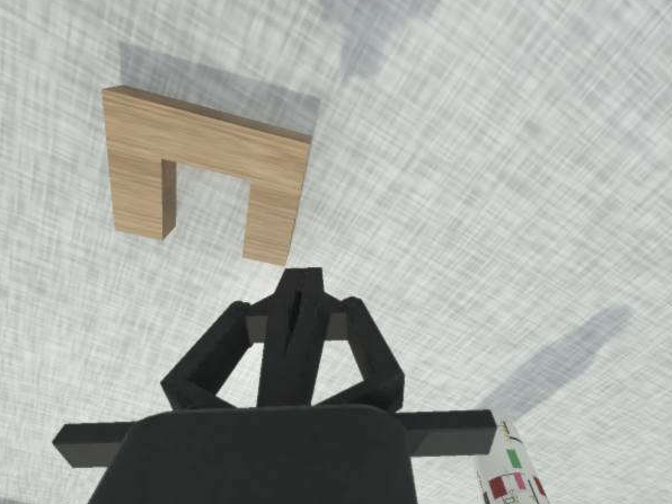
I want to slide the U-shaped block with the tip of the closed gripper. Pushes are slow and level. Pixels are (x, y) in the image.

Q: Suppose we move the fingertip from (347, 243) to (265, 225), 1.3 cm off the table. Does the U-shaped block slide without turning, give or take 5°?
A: No

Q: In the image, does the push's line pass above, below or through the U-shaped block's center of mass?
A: Below it

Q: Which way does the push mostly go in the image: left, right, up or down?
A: left
